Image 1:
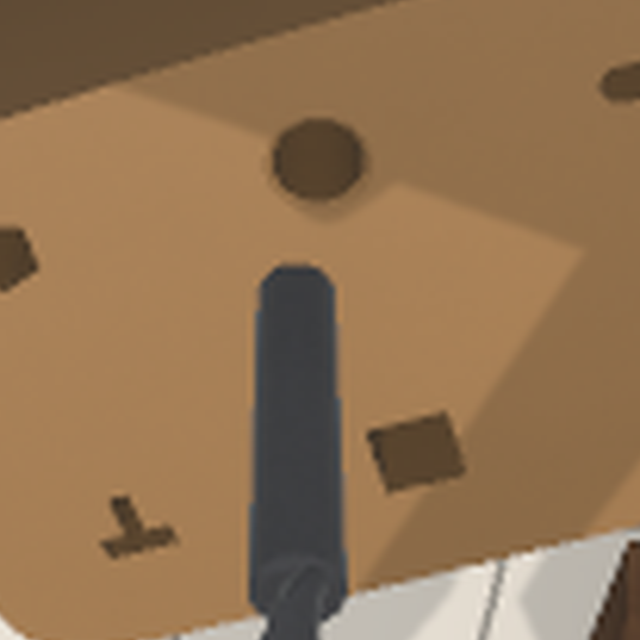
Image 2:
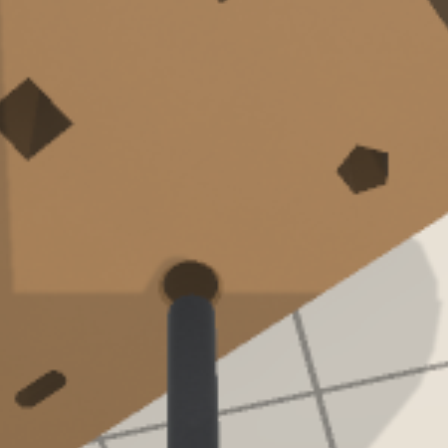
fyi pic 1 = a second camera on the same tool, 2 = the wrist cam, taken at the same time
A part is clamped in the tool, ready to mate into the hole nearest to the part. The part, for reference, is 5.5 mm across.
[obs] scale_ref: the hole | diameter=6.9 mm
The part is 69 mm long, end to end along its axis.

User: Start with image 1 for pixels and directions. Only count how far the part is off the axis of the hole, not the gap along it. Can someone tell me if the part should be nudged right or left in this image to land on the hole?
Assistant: It should be nudged right.

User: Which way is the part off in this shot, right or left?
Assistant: It's off to the left.

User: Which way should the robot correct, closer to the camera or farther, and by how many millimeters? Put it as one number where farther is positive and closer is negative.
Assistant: -4.0 mm

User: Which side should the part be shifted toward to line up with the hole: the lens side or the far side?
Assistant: the lens side

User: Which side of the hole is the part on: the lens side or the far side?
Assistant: the far side
